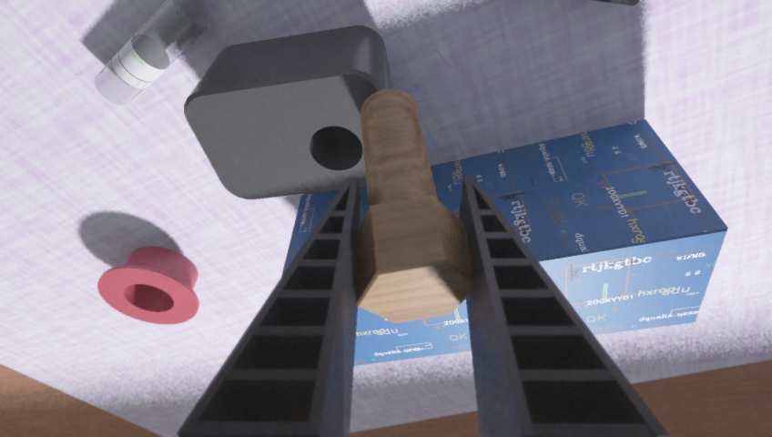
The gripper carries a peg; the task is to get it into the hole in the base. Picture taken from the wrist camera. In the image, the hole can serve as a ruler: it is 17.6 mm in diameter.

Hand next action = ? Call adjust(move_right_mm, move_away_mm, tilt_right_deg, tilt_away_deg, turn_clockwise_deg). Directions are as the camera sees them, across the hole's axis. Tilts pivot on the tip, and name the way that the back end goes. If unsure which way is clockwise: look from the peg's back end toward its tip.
adjust(-15.1, 16.7, -8, -6, 0)
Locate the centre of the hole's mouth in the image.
(336, 149)
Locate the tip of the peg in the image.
(388, 113)
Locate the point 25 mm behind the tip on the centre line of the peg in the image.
(398, 172)
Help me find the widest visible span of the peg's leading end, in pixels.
57
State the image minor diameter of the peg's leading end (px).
46
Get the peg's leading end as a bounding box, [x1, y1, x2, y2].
[360, 89, 417, 135]
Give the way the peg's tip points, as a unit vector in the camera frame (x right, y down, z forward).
[-0.10, -0.78, 0.62]
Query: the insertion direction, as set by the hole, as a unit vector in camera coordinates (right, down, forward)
[0.01, -0.70, 0.71]
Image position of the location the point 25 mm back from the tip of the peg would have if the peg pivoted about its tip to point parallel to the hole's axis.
(387, 163)
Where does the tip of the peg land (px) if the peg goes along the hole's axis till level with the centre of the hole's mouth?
(389, 110)
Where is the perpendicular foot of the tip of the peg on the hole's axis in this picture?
(335, 152)
